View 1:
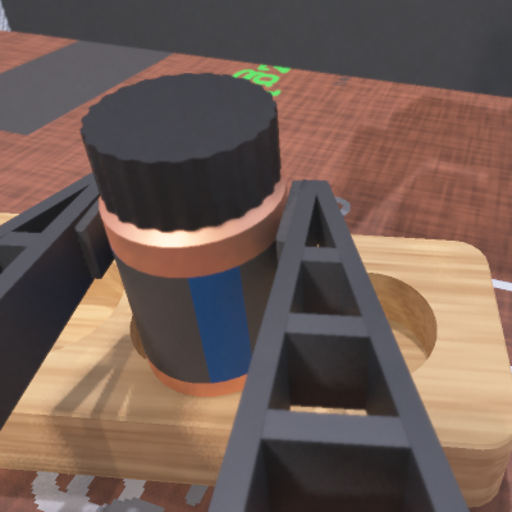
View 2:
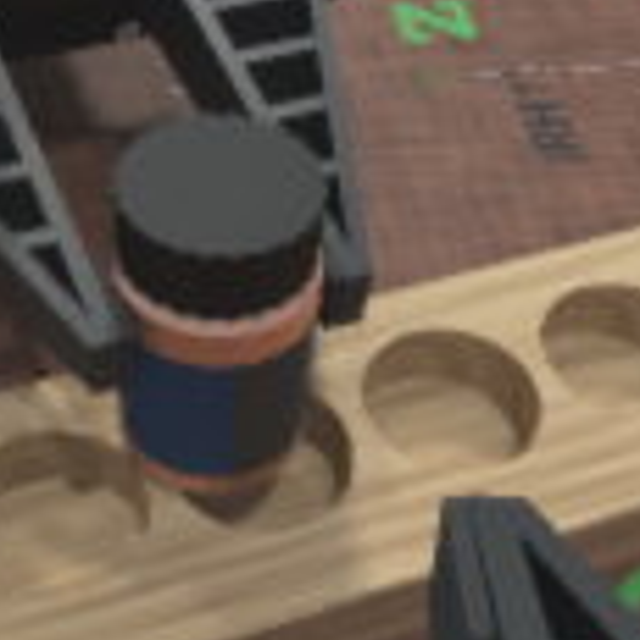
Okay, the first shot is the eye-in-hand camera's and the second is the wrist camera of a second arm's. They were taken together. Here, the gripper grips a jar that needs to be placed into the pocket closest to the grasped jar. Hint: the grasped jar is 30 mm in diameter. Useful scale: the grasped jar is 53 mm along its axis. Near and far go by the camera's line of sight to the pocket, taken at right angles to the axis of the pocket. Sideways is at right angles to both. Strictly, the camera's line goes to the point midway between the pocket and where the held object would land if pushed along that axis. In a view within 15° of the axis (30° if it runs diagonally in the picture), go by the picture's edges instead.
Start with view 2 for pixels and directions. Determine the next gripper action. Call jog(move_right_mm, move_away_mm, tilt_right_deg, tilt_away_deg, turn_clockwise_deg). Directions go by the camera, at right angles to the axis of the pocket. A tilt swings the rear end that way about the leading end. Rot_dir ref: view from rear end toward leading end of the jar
jog(8.7, -3.4, 1, -2, 0)
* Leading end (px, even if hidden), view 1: (223, 336)
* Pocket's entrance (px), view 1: (205, 311)
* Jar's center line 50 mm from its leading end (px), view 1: (186, 129)
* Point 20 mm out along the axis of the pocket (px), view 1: (192, 241)
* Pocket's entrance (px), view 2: (260, 451)
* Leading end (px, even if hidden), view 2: (210, 426)
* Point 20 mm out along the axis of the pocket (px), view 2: (270, 377)
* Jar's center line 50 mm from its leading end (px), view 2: (219, 199)
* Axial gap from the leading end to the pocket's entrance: 1 mm
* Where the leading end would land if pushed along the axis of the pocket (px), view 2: (210, 429)
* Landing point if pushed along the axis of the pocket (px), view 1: (224, 338)
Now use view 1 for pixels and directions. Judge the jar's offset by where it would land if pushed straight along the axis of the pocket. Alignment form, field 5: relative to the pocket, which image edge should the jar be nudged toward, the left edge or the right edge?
Left edge
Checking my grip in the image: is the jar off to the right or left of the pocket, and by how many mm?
Right, 3 mm
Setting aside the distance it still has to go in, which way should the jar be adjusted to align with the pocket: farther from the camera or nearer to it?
Farther
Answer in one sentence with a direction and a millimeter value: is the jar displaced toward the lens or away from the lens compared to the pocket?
It is displaced 9 mm toward the lens.
